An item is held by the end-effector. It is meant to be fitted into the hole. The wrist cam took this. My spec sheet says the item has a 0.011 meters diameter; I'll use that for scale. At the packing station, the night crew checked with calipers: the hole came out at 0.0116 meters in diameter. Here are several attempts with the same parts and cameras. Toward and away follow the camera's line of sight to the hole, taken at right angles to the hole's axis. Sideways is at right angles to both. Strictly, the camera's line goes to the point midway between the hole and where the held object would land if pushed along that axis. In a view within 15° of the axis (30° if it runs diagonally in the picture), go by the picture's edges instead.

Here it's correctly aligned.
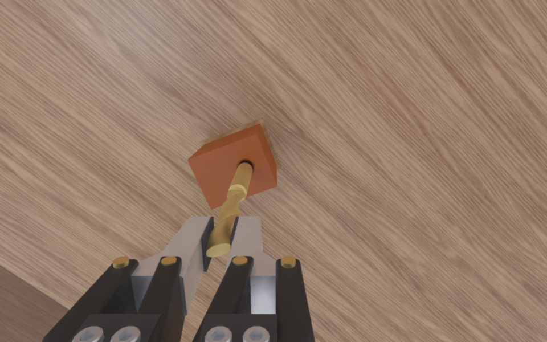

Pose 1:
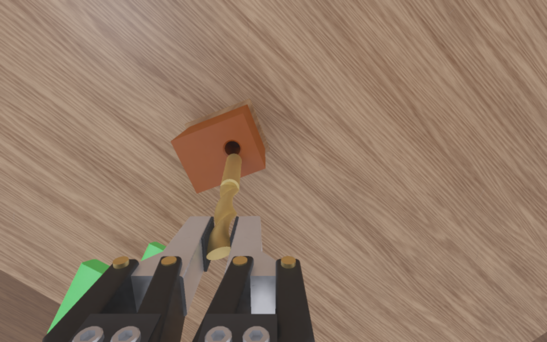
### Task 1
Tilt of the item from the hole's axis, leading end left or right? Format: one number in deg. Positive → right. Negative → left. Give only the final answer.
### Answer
-3

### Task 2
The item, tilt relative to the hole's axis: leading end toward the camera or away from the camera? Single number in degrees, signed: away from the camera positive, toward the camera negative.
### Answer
-1

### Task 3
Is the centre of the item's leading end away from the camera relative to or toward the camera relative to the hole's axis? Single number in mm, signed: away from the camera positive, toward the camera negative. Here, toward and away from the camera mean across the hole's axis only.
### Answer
7.3

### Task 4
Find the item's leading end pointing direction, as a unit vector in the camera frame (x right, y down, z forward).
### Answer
[-0.07, -0.36, 0.93]

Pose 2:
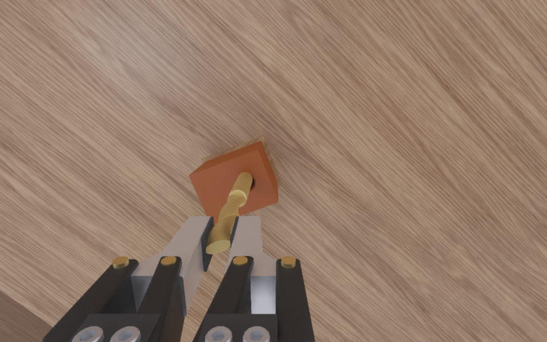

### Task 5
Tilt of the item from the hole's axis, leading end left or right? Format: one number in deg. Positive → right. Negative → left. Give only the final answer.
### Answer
0

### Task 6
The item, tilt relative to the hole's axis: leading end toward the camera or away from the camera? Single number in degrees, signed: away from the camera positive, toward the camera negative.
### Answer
0

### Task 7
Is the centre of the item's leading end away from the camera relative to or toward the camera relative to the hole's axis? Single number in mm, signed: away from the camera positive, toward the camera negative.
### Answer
-3.4

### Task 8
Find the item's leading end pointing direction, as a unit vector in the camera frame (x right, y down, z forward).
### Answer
[0.00, -0.21, 0.98]

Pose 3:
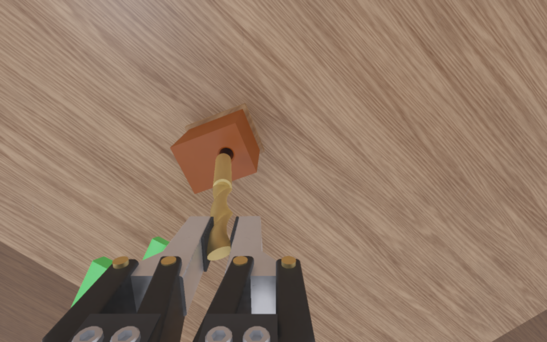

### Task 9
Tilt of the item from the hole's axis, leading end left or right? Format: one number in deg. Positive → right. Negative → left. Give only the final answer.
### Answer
-7

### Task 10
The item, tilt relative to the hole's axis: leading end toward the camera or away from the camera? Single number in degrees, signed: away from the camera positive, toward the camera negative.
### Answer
4

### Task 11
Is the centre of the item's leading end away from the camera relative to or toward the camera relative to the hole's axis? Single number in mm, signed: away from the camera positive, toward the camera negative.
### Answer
-3.1

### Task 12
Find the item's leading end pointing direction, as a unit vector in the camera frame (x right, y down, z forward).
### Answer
[-0.14, -0.37, 0.92]
